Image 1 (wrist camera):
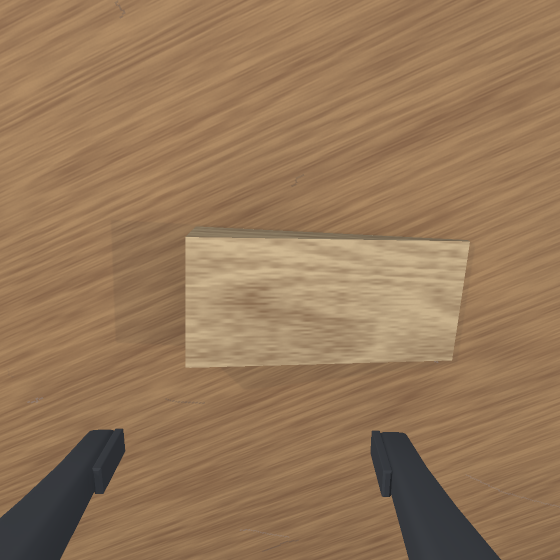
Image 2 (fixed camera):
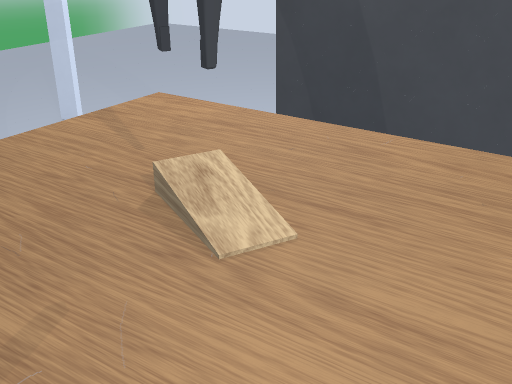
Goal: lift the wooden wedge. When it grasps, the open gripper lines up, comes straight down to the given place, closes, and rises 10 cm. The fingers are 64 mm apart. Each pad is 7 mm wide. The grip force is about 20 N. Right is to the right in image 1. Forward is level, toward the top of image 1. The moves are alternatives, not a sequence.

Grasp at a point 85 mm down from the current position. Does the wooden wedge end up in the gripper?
No

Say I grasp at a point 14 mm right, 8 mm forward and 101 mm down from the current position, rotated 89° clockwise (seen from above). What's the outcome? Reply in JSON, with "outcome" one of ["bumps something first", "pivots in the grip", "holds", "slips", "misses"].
{"outcome": "holds"}

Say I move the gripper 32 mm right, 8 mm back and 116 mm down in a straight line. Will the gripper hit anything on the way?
Yes.

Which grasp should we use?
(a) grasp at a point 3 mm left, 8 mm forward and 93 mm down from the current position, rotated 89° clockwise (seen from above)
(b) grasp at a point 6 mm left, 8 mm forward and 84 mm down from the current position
(a)

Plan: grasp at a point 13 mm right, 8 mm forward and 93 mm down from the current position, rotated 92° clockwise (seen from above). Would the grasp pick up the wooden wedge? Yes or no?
Yes

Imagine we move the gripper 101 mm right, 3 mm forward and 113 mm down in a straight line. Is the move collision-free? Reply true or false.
false
